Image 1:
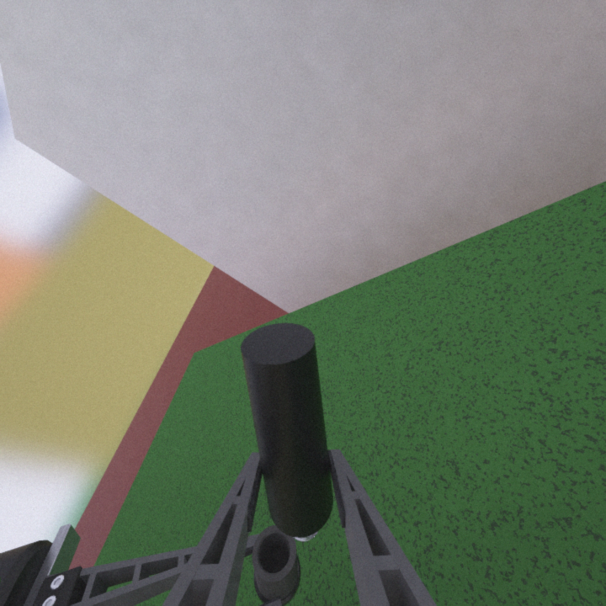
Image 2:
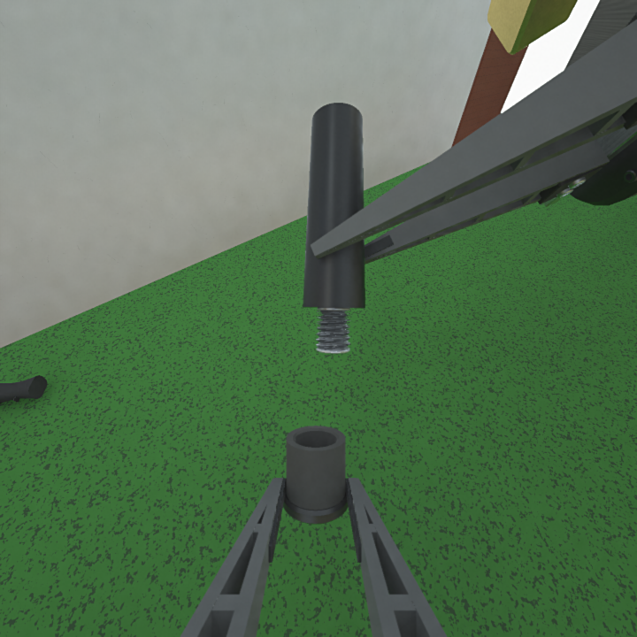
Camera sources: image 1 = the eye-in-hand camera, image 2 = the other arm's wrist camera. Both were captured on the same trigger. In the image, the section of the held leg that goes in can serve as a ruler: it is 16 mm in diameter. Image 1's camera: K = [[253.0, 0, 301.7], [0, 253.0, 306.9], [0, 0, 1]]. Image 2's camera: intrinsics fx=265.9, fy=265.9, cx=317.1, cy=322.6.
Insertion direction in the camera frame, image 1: [0.03, 0.91, 0.40]
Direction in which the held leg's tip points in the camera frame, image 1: [0.08, 0.90, 0.43]
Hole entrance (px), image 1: (274, 551)
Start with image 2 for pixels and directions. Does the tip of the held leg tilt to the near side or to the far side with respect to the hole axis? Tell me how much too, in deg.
Far side, 3°
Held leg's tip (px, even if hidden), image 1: (304, 521)
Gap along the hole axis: 0.0327 m
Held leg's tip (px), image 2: (333, 351)
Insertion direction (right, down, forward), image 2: [0.00, 1.00, -0.01]
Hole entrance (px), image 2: (315, 436)
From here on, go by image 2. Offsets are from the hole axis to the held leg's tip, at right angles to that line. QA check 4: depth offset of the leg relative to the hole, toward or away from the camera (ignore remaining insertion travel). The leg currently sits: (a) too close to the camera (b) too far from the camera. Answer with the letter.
b
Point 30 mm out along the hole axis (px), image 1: (269, 518)
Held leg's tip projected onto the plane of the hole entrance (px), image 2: (333, 422)
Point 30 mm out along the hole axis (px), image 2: (315, 361)
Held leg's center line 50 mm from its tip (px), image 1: (294, 452)
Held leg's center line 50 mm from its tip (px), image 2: (335, 240)
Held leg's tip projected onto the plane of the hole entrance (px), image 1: (306, 557)
